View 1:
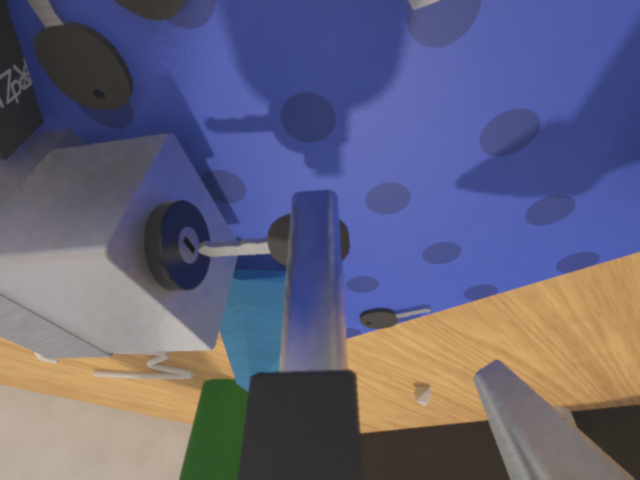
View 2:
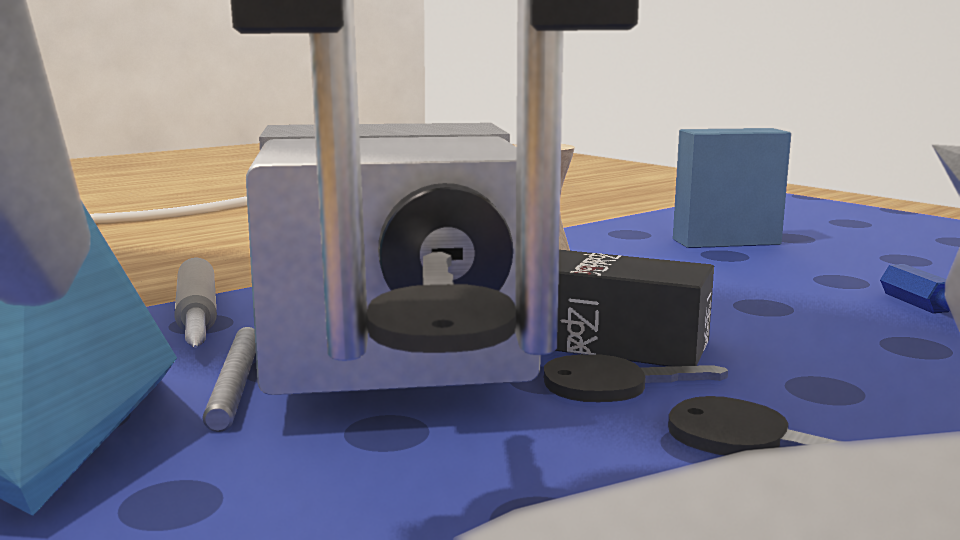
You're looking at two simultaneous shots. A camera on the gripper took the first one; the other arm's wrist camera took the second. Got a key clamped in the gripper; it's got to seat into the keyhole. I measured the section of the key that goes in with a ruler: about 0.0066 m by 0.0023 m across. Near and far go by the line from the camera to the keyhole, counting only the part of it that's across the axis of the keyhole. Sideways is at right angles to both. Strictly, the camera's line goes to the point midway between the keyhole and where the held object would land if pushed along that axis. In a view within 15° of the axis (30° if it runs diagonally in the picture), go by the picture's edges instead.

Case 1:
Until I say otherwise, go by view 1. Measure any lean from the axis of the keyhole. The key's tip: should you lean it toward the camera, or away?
away

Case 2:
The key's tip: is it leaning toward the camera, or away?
toward

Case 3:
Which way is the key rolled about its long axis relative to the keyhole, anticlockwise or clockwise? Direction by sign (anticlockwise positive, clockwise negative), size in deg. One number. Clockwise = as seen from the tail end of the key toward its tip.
1

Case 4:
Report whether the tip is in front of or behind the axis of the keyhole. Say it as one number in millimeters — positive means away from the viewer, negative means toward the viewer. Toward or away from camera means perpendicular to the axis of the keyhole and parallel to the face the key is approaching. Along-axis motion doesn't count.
2

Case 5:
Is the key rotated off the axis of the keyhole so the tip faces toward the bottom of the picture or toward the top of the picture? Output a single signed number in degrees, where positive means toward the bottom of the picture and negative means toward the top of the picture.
-1

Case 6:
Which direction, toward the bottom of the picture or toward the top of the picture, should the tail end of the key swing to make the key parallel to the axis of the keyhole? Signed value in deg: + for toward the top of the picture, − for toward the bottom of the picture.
1
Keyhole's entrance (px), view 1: (189, 245)
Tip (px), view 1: (199, 249)
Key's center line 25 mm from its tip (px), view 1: (270, 245)
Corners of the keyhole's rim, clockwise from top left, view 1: (185, 234), (195, 248), (193, 254), (182, 241)
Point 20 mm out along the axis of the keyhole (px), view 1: (244, 240)
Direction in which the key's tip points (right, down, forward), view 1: [-1.00, 0.06, 0.07]
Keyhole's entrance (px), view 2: (447, 254)
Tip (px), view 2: (437, 257)
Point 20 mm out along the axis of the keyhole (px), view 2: (458, 277)
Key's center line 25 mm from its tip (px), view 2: (440, 292)
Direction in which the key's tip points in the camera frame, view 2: [-0.06, -0.29, 0.96]
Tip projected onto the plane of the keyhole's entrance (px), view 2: (436, 254)
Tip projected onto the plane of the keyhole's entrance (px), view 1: (192, 249)

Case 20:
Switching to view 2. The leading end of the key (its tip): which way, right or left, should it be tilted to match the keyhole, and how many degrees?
Left, 6°

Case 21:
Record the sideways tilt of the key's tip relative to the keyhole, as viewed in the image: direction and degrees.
Right, 6°
